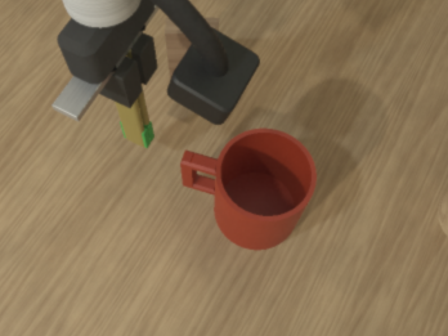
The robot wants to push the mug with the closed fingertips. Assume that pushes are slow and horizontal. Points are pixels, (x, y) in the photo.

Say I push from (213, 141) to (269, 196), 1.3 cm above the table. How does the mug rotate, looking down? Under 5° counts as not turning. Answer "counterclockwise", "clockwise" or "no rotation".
clockwise
